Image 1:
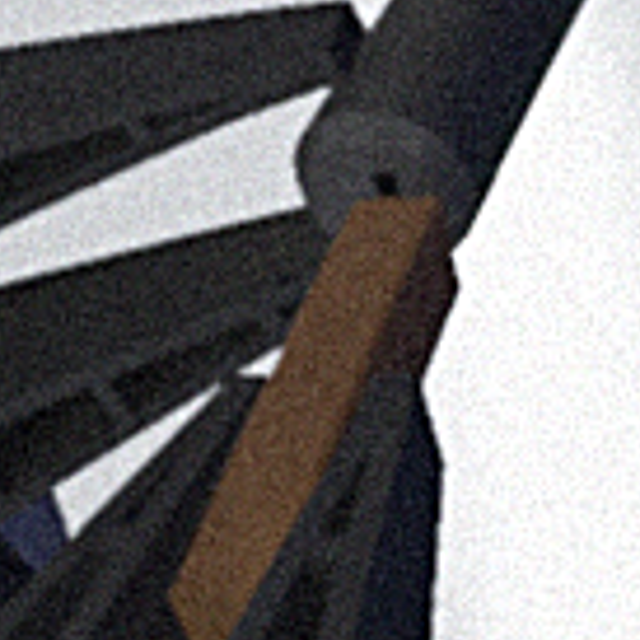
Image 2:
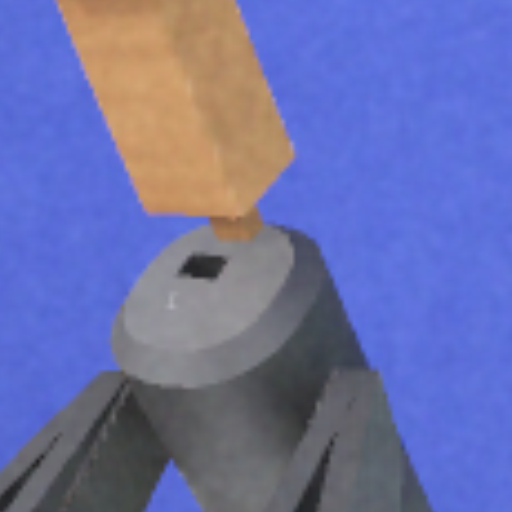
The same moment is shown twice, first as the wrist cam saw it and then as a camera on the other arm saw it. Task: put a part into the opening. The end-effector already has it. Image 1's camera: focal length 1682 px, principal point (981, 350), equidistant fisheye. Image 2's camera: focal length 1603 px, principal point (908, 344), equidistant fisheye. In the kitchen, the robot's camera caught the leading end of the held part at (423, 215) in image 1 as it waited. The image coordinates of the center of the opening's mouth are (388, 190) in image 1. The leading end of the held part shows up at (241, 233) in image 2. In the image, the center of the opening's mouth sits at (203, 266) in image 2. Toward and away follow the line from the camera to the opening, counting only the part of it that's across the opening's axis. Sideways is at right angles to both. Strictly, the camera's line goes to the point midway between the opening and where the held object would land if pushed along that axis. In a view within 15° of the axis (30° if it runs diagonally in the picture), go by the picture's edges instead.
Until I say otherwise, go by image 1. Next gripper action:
Swing the part's back end 7° further from the camera, pivoting on its tip. Move the part 4.0 mm to the left. Then guide it straight in.
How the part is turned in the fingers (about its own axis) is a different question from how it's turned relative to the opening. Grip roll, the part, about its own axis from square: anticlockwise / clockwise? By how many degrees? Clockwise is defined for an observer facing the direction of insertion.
Unclear from this view: somewhere between 8° clockwise and 32° anticlockwise. A closer look or another angle would help.
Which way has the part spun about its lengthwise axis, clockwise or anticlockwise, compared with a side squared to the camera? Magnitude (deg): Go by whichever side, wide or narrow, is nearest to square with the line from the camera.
Unclear from this view: probably between 17° anticlockwise and 57° anticlockwise. A closer look or another angle would help.
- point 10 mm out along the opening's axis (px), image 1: (349, 261)
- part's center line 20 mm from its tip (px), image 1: (361, 353)
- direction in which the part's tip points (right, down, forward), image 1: [0.01, -0.63, 0.77]
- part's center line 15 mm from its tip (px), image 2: (176, 77)
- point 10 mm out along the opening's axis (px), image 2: (159, 173)
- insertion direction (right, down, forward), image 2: [0.05, 0.69, 0.73]
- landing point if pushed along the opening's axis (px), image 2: (244, 240)
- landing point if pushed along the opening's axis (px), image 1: (426, 209)
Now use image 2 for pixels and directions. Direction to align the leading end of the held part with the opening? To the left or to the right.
left
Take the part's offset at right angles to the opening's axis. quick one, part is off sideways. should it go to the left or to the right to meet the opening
to the left
